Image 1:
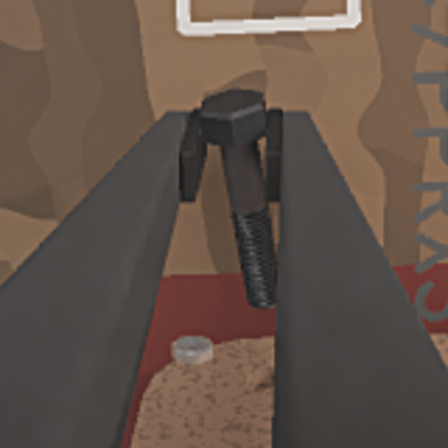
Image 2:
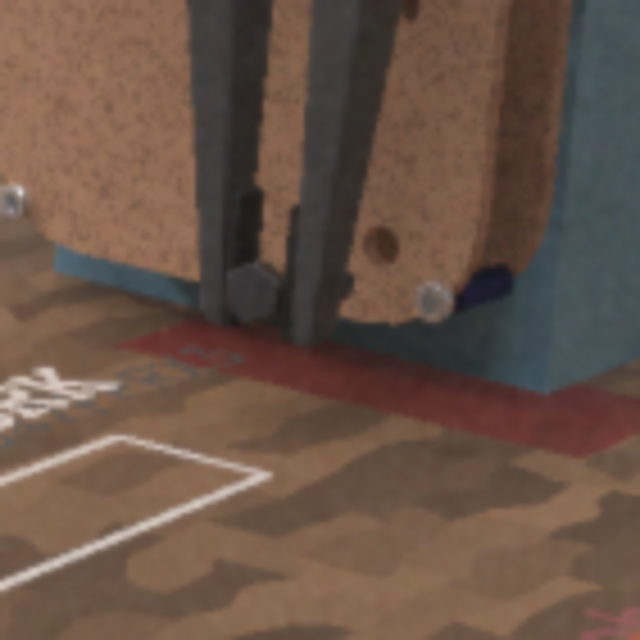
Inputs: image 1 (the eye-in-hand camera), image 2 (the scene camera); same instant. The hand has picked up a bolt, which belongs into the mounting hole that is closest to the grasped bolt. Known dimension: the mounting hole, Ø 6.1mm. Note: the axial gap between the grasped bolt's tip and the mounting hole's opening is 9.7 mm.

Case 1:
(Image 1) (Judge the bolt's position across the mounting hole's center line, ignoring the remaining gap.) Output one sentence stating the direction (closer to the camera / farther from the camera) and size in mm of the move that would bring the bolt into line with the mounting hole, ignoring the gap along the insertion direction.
Move it 4 mm closer to the camera.
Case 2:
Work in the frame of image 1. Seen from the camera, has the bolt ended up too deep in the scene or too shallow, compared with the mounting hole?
Too deep
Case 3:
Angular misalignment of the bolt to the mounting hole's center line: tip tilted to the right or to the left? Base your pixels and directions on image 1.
Right
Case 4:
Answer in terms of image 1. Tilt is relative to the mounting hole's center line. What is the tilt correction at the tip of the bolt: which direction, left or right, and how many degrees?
Left, 7.7°
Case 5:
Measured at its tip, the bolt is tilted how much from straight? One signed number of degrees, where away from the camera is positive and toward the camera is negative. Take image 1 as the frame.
+8.5°
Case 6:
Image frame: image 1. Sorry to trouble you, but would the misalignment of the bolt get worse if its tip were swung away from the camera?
Yes
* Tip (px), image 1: (265, 299)
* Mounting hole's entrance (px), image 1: (263, 376)
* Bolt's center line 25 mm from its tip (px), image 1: (236, 133)
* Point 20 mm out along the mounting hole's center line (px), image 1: (261, 239)
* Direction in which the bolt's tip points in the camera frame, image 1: [0.13, 0.94, 0.32]
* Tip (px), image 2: (339, 284)
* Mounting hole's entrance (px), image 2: (381, 246)
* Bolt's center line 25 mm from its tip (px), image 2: (263, 292)
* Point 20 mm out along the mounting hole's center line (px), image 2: (303, 269)
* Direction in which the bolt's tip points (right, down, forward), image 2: [0.47, -0.10, 0.88]
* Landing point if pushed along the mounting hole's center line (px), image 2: (376, 272)
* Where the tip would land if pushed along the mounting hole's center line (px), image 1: (266, 362)
